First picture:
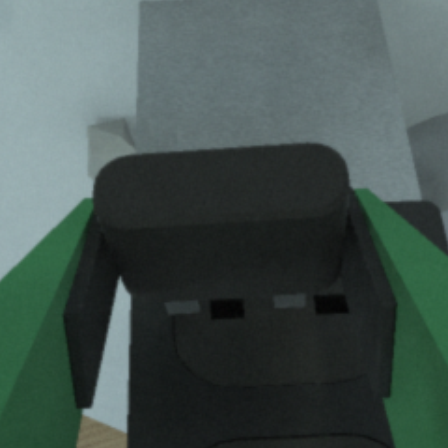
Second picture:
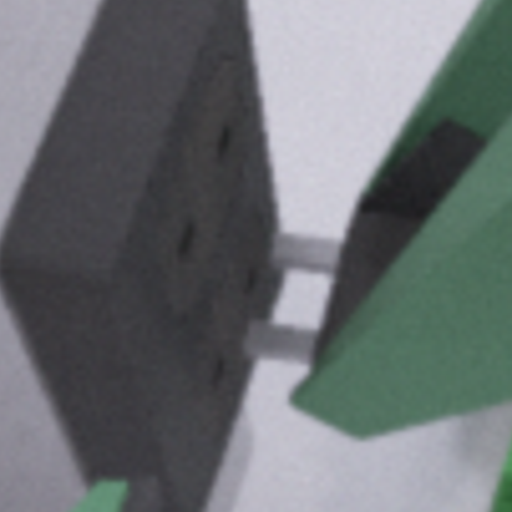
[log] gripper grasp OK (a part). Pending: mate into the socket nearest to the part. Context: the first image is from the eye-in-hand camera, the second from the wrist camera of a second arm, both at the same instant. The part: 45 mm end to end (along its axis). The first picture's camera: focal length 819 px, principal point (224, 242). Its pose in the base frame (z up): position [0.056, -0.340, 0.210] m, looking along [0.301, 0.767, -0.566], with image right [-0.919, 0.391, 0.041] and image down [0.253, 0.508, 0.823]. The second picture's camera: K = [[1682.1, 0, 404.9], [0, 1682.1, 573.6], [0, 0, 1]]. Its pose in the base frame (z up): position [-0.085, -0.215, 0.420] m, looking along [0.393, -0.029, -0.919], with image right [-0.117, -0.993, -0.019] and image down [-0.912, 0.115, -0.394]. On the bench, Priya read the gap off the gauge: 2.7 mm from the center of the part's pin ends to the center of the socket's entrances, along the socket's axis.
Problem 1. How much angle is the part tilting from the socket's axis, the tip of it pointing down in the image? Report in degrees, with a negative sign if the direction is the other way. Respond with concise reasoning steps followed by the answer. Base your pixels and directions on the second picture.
Tip at (259, 293)
20 mm back along its center line: (353, 305)
If it were straight, that would be at (352, 313)
The difference has a component of 8.0 px up in the image
At about 4.93 px/mm, that's 8.0 / 4.93 = 1.6 mm
Its rear end leans asin(1.6 / 20) = 5° that way, so its tip points down in the image
Answer: 5

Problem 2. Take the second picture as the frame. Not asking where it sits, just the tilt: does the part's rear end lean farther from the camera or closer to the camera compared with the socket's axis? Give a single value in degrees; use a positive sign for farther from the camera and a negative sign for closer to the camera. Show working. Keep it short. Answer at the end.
If it were straight, the part would be seen about 76° from end-on
It's seen about 75° from end-on
Its rear end leans 76 - 75 = 1° closer to the camera, so its tip points farther from the camera
Answer: -1

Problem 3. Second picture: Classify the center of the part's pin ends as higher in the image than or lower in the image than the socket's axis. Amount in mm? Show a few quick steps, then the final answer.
Tip at (259, 293), socket at (234, 327)
Gap along the axis ≈ 2.7 mm
Pushed straight in, it lands at (247, 290)
Its miss has a component of 39.0 px up in the image
Scale that way ≈ 4.9 px/mm
Offset = 39.0 / 4.9 = 8.0 mm
Answer: 8.0 mm higher

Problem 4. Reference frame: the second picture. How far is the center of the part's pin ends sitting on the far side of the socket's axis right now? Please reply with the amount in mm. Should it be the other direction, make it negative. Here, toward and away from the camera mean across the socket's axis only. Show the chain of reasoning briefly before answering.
The second picture: tip at (259, 293), socket at (234, 327)
The first picture: tip at (236, 302), socket at (279, 306)
Let g be the gap along the axis, d the offset away from the second picture's camera, and s the offset downward in the second picture
s ≈ -8.0 mm
In the second picture it looks 3.6 mm out along the axis: 0.97 g + 0.25 d = 3.6
In the first picture it looks -9.0 mm across the axis (right is positive): -0.61 d + 0.79 s = -9.0
Solving: g = 2.6 mm, d = 4.4 mm
Answer: 4.4
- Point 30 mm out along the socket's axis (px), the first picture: (284, 223)
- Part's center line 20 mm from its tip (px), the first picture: (229, 255)
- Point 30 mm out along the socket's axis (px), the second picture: (375, 359)
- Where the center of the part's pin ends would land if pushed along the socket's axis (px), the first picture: (236, 309)
